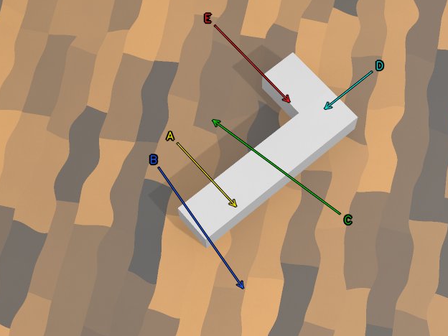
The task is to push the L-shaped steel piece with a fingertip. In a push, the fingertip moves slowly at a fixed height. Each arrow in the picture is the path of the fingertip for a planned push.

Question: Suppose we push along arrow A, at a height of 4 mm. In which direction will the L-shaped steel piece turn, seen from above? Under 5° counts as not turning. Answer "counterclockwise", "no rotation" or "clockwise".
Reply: counterclockwise
